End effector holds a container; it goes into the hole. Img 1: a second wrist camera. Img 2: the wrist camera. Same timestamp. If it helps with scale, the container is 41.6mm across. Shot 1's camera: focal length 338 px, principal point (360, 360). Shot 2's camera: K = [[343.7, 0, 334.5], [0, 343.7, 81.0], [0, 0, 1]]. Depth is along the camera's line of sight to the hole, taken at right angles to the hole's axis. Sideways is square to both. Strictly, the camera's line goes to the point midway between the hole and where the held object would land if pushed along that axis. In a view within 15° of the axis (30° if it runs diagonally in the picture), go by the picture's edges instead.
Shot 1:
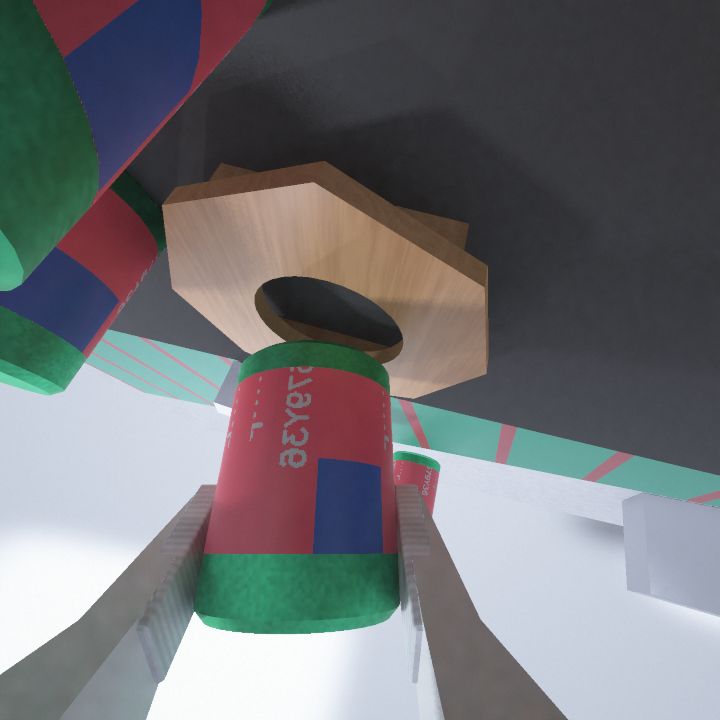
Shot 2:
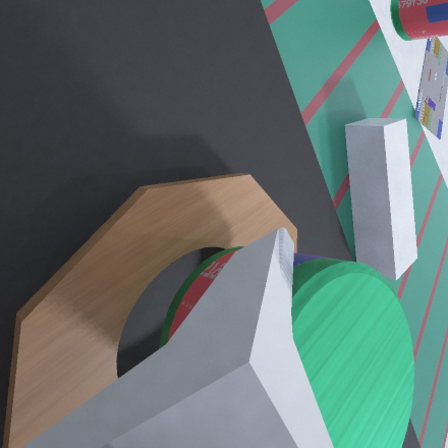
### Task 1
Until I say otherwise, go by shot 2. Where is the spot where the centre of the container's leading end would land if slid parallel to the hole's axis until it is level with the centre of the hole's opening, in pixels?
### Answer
(209, 305)

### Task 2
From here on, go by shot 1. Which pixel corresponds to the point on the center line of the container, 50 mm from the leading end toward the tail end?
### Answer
(301, 583)

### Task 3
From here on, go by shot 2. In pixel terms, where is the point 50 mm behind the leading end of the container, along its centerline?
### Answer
(335, 373)

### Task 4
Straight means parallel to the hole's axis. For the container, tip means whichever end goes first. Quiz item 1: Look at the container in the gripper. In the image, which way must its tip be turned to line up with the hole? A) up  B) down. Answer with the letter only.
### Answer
A

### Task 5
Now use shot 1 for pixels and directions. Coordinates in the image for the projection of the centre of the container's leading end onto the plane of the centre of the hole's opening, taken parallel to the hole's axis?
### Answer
(329, 339)

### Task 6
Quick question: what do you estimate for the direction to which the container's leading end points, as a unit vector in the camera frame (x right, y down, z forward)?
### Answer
[0.00, -0.87, 0.49]

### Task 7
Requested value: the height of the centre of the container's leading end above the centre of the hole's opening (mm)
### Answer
12.4 mm

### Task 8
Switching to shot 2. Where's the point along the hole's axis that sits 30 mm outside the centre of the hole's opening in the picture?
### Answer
(252, 365)

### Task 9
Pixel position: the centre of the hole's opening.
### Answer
(193, 321)

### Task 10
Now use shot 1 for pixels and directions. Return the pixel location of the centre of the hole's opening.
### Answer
(328, 329)

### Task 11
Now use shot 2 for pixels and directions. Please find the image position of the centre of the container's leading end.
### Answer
(230, 320)

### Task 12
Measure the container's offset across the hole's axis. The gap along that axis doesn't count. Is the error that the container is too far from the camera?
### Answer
Yes

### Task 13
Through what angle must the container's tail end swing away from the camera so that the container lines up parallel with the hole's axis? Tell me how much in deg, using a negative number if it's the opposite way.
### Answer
16

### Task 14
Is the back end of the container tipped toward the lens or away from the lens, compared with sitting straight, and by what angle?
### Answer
Toward the lens, 16°

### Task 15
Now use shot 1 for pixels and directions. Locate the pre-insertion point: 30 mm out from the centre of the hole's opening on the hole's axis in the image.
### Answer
(291, 428)

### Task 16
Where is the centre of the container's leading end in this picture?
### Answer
(316, 375)

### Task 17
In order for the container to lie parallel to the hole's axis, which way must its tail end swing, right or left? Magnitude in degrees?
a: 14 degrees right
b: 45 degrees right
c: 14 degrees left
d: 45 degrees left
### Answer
c
